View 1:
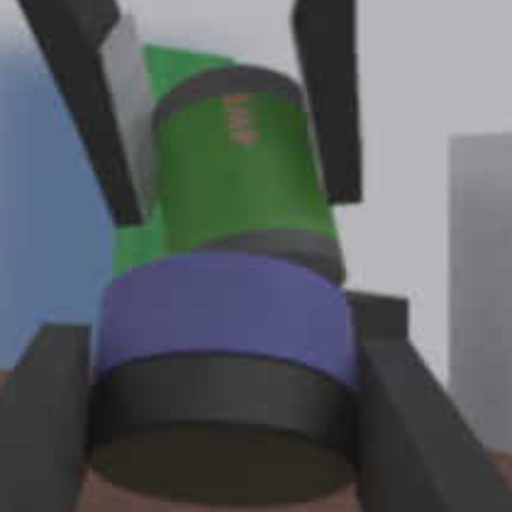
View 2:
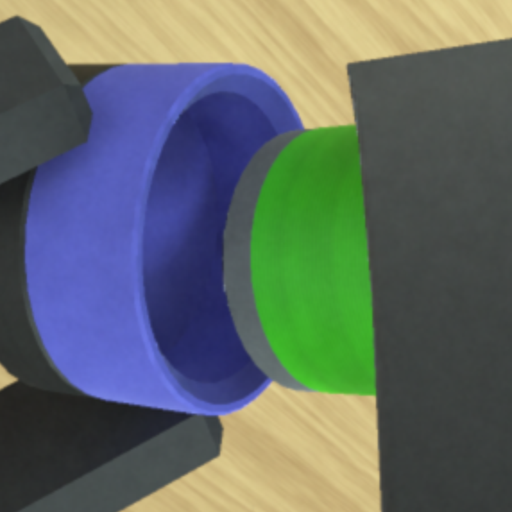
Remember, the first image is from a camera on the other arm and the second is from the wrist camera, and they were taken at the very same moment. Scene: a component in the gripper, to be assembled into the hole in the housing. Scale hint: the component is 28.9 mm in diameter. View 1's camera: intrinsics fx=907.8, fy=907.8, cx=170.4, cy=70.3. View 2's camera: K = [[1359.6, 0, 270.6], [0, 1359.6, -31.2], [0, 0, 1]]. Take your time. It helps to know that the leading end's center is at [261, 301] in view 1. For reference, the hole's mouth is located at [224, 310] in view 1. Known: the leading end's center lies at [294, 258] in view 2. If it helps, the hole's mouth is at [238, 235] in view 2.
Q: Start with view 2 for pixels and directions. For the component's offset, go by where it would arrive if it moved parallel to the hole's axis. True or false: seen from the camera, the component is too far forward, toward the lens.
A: False

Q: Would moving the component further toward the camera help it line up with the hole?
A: Yes

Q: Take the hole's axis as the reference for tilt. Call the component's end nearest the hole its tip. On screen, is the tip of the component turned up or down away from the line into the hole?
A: down

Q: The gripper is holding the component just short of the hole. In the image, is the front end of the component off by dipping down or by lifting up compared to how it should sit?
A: down

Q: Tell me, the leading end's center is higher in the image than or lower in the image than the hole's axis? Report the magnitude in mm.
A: 2.0 mm lower

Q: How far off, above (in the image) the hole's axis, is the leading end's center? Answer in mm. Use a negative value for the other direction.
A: -2.0

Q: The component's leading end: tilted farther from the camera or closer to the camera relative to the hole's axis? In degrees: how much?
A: 9 degrees farther

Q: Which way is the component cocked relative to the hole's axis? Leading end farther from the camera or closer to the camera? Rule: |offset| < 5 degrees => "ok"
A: Farther

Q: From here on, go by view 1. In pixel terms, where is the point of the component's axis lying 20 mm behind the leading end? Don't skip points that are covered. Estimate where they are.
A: [242, 191]

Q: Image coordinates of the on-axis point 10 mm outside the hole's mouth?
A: [225, 252]

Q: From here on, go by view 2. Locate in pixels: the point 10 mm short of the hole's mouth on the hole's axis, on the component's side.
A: [316, 241]

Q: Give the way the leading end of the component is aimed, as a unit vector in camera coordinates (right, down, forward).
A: [-0.77, 0.15, 0.62]

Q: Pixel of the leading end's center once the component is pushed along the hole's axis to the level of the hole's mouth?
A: [267, 256]

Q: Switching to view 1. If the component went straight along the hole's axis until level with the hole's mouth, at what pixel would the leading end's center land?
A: [261, 322]

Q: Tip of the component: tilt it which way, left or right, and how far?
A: 9° to the left

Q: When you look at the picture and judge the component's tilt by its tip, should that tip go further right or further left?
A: The tip should go further left.
